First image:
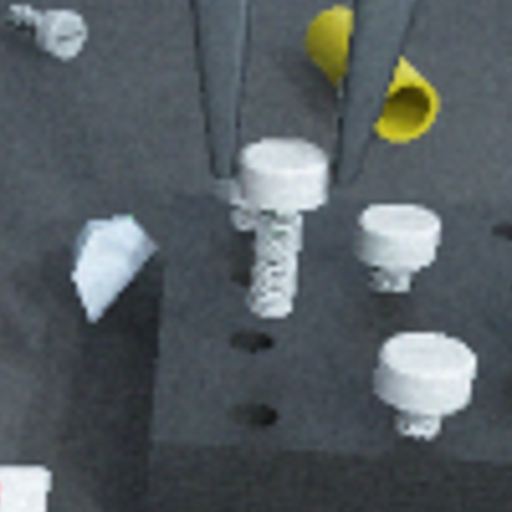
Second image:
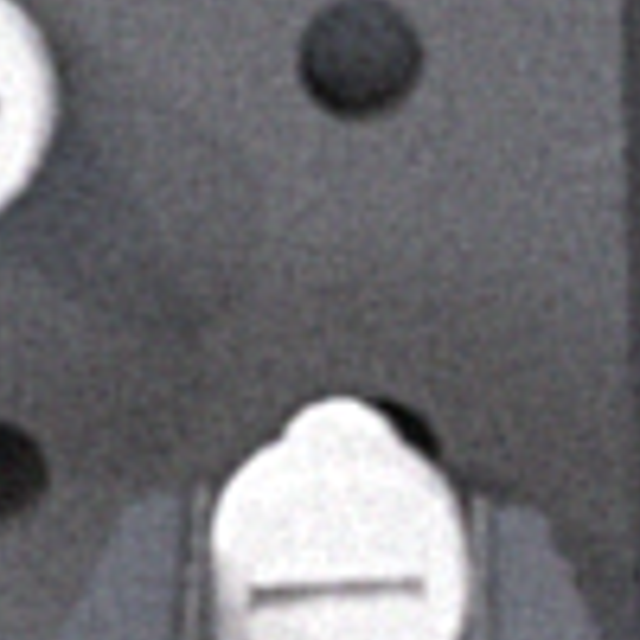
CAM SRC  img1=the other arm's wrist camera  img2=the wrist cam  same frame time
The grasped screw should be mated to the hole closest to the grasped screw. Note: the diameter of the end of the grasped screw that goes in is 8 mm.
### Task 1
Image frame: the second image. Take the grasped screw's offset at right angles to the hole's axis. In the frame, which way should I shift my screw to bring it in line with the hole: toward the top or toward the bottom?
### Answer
bottom
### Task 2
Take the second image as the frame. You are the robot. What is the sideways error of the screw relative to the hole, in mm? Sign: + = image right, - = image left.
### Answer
-3 mm
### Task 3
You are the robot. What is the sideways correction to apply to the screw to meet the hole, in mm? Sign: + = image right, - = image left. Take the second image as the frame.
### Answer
+3 mm
